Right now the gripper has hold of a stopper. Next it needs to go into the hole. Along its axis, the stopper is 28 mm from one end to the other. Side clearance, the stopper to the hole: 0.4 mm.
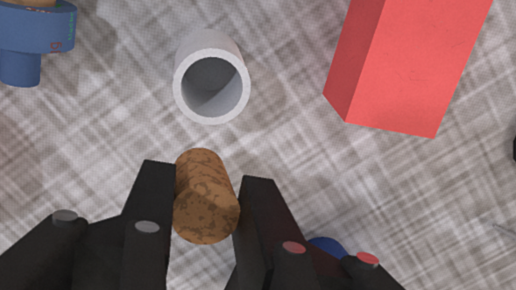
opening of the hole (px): (211, 88)
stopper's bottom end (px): (198, 171)
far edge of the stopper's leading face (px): (200, 194)
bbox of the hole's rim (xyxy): [180, 56, 242, 117]
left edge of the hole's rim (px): (180, 90)
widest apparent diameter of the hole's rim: 62 px
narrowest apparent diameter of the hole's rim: 60 px
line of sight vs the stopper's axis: 24.2°
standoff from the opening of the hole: 2.7 mm
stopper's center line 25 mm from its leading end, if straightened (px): (200, 211)
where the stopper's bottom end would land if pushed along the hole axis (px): (198, 168)
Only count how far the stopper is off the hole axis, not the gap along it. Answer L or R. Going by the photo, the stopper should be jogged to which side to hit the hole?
R
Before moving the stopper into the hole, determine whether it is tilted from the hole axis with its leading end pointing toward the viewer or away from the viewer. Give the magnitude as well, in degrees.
away, 1.3°
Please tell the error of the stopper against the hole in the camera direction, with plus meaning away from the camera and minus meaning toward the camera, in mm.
+25.8 mm
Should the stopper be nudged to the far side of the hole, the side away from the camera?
No
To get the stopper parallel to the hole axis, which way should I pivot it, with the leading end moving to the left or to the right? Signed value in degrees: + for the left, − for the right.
-2.8
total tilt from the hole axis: 3.0°
